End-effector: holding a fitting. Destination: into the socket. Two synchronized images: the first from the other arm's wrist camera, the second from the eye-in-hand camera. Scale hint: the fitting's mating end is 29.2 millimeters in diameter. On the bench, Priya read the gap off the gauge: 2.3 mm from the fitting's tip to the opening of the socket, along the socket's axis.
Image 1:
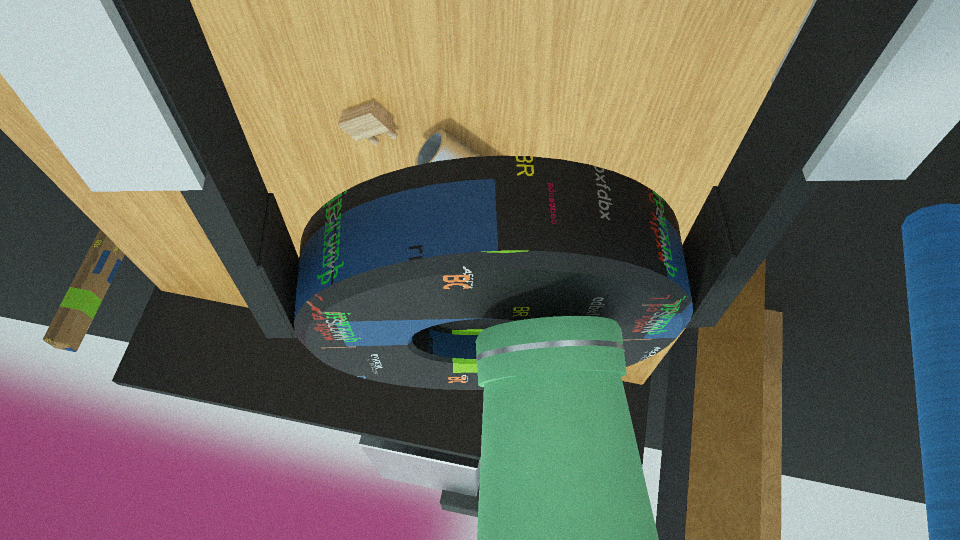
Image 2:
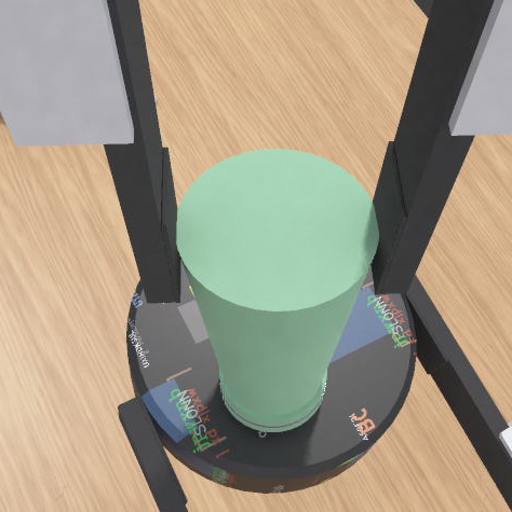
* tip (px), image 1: (547, 330)
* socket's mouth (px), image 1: (480, 343)
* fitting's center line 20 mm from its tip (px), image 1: (556, 431)
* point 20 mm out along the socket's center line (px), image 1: (483, 434)
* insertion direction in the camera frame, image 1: [-0.04, -0.91, 0.41]
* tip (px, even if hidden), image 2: (272, 384)
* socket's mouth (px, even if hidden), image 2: (286, 323)
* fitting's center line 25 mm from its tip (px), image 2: (274, 340)
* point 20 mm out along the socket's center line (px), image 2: (295, 295)
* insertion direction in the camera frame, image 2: [-0.13, 0.52, 0.85]
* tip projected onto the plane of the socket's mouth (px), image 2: (271, 386)
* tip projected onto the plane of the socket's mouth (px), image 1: (546, 319)
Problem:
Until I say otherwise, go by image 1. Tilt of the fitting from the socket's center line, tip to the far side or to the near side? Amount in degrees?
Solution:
9° to the near side
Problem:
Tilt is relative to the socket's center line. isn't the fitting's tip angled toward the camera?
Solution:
yes
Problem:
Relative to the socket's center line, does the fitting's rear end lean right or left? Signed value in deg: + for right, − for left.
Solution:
1
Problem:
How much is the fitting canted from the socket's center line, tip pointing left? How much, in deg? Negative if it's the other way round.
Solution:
1
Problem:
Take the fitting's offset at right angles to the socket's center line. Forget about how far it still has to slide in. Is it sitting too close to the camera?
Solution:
Yes
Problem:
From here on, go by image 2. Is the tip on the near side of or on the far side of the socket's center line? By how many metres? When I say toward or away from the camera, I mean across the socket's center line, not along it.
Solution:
0.020 m to the near side
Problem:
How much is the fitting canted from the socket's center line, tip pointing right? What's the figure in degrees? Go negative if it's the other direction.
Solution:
8
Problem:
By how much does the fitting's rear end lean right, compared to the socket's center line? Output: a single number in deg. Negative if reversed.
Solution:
-8
